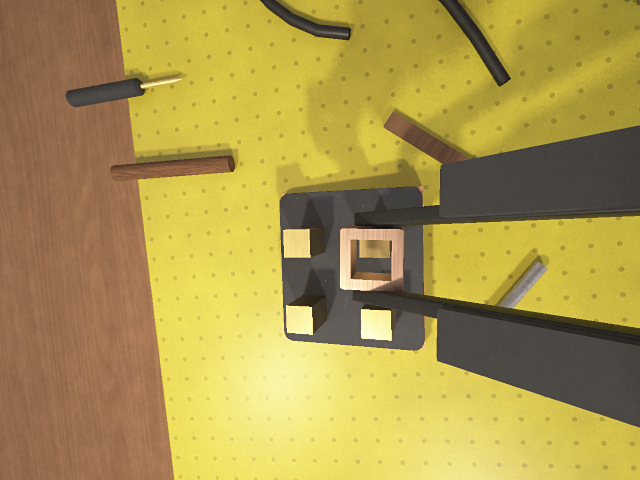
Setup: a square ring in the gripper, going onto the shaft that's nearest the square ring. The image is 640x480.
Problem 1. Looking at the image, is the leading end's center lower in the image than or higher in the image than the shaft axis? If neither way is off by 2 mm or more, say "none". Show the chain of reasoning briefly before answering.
Leading end at (374, 254), shaft at (374, 242)
Gap along the axis ≈ 18.9 mm
Pushed straight on, it lands at (380, 250)
Its miss has a component of 7.6 px toward the bottom of the picture
Scale that way ≈ 2.11 px/mm
Offset = 7.6 / 2.11 = 3.6 mm
So: lower
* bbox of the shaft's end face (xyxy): [359, 227, 389, 257]
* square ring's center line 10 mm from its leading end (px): (371, 258)
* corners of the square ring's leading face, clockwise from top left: (346, 225), (404, 226), (403, 284), (346, 281)
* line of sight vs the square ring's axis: 11 degrees
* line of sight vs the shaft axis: 9 degrees
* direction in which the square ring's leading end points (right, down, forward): [0.27, -0.12, 0.96]
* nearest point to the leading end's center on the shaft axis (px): (367, 245)
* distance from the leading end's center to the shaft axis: 4.7 mm
